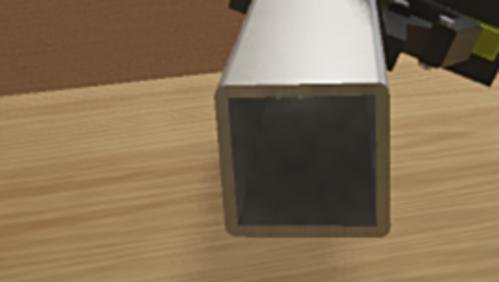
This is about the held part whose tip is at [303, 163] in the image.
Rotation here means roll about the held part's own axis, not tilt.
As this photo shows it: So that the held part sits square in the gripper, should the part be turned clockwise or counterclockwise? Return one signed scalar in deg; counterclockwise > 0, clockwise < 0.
-24
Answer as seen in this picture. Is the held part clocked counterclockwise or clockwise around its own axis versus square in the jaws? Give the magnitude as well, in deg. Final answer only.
counterclockwise, 24 deg
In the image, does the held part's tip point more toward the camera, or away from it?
toward
